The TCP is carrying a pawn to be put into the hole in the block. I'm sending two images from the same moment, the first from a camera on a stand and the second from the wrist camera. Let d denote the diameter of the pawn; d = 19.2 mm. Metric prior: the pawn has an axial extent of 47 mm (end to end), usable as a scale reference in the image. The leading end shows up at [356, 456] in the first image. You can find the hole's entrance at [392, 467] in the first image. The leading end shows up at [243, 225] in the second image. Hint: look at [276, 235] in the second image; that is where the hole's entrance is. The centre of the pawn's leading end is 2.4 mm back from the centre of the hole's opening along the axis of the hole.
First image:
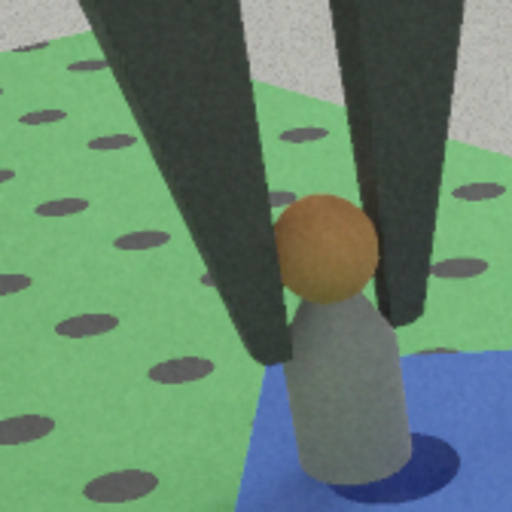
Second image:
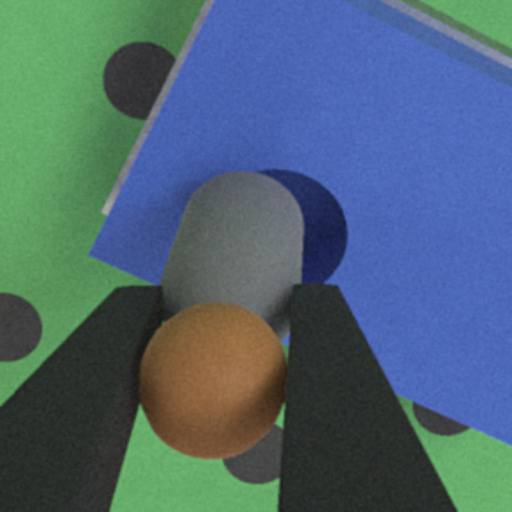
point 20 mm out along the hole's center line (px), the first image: [377, 364]
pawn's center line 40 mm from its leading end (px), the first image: [323, 241]
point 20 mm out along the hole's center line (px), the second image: [269, 302]
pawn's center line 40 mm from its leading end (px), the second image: [212, 386]
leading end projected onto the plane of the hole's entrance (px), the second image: [244, 218]
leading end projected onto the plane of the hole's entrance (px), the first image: [358, 468]
